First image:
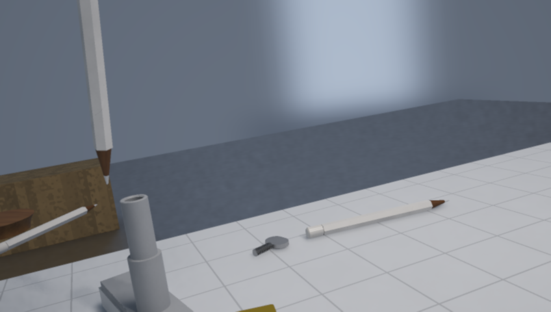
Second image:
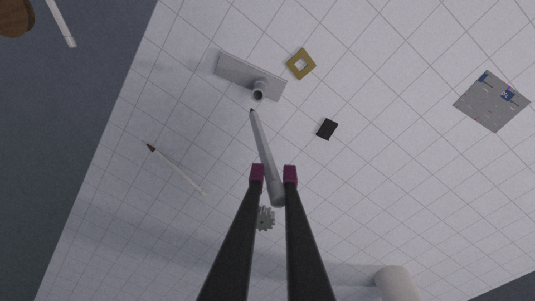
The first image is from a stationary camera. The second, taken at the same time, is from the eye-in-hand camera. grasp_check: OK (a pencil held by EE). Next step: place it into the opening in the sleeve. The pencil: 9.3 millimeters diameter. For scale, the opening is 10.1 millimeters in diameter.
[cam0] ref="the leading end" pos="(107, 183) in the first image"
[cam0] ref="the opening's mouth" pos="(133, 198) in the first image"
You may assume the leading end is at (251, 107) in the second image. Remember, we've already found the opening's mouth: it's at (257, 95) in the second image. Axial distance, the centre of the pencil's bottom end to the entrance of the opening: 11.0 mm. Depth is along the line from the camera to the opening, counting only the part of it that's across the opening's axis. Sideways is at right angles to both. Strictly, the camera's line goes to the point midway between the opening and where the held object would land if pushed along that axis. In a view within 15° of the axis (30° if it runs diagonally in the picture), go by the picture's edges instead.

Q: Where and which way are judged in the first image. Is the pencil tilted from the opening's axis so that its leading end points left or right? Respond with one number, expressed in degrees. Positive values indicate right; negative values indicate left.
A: -5
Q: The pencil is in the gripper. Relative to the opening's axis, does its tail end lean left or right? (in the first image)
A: Right
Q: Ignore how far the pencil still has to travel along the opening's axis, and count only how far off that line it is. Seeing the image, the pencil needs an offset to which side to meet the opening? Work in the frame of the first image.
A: The right
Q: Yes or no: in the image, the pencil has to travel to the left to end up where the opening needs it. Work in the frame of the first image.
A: No
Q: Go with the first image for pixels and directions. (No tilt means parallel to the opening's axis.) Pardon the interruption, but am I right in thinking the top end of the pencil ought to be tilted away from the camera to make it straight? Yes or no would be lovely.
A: Yes
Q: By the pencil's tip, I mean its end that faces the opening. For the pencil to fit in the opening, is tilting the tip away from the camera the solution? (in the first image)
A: No
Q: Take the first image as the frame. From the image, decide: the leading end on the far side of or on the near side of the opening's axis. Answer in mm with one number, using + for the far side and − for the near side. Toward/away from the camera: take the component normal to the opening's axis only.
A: -2.0
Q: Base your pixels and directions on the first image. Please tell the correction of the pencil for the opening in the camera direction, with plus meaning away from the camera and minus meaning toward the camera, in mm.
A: +2.0 mm
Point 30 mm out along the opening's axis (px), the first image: (123, 144)
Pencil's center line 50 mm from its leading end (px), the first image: (97, 91)
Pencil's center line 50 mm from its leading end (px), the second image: (257, 128)
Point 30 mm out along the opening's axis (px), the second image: (254, 102)
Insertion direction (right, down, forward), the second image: [0.05, -0.46, 0.89]
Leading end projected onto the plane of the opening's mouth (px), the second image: (252, 104)
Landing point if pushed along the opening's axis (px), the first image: (111, 203)
